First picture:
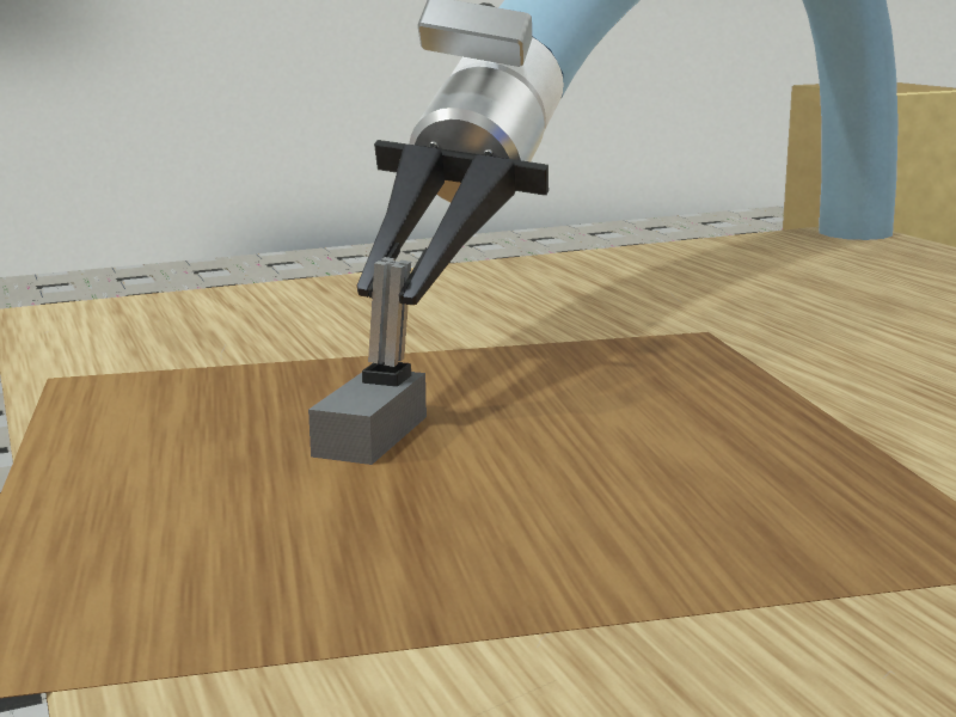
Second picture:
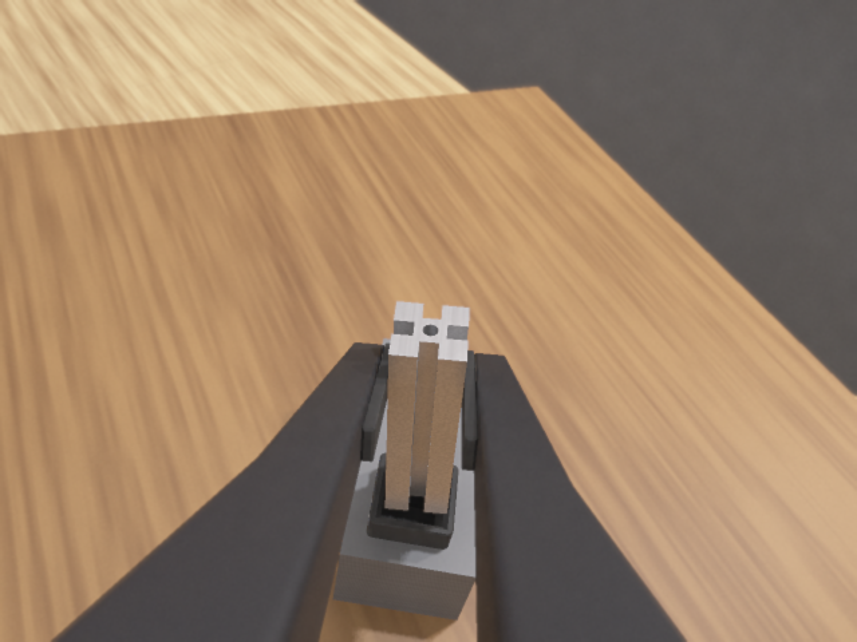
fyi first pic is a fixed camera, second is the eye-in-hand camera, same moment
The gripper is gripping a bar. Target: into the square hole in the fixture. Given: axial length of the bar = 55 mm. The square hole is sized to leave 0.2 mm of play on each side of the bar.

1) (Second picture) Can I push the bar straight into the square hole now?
Not yet. Tilt the bar's top 6° right, pivoting on its lower end. Then slide it straight in.

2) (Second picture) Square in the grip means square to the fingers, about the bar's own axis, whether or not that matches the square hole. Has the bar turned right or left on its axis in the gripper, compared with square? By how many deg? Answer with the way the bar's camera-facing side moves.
0°
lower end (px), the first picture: (386, 360)
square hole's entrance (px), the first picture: (386, 366)
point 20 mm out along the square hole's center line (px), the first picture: (385, 331)
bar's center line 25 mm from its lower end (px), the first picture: (389, 316)
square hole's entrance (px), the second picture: (415, 492)
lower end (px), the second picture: (418, 484)
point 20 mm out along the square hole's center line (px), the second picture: (428, 446)
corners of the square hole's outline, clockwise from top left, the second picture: (389, 461), (448, 472), (443, 524), (381, 514)
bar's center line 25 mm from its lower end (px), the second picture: (423, 422)
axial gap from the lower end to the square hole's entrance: 4 mm
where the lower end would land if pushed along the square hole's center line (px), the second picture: (416, 492)
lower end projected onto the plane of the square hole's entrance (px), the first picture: (386, 366)

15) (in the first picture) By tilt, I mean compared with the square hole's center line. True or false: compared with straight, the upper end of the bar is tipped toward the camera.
True

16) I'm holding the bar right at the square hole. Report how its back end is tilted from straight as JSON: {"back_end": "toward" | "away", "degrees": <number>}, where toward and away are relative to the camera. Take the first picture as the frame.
{"back_end": "toward", "degrees": 3}
